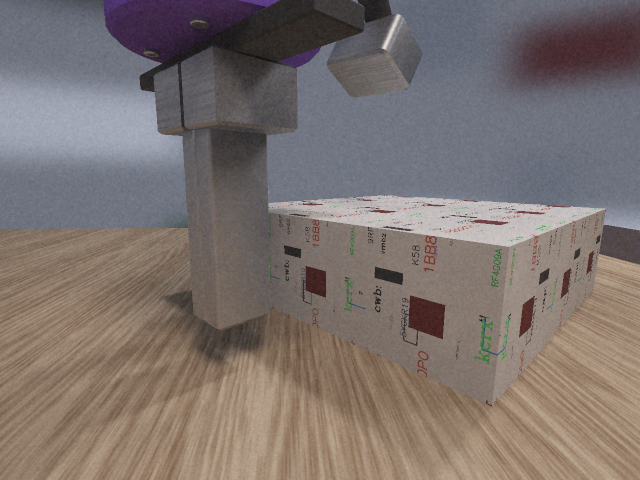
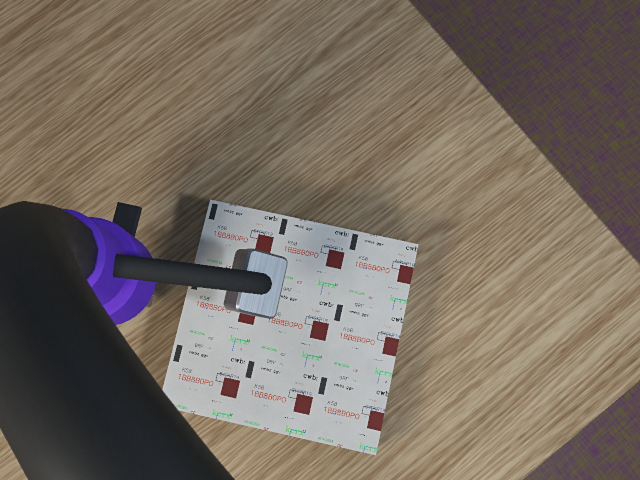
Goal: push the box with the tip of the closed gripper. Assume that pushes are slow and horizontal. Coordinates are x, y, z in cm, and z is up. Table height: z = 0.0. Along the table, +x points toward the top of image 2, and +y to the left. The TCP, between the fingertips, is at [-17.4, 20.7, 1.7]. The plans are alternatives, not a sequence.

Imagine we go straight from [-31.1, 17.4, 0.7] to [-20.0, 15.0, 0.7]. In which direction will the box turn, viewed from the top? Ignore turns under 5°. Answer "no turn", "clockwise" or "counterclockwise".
clockwise

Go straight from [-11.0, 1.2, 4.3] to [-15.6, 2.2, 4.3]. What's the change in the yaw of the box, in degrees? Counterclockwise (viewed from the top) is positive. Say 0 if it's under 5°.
-9

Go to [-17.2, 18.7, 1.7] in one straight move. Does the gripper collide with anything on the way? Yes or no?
No

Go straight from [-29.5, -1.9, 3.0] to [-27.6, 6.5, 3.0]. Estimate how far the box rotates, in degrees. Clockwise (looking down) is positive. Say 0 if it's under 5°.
17

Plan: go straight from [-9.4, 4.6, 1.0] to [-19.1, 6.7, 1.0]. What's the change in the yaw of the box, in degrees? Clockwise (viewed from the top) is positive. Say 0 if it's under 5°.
7

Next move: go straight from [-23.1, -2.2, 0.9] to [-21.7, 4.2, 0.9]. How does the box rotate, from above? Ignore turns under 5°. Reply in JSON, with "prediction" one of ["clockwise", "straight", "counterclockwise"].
{"prediction": "straight"}

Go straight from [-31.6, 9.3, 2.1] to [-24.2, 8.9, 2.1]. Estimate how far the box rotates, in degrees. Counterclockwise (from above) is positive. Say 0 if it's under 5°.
0

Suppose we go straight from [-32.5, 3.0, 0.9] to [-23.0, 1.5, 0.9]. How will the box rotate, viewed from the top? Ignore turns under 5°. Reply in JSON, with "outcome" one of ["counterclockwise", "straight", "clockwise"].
{"outcome": "counterclockwise"}

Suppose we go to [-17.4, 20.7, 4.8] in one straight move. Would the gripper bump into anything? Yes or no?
No

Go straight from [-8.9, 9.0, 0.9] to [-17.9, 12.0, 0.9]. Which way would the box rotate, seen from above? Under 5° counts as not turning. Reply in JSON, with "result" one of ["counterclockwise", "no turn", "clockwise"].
{"result": "counterclockwise"}
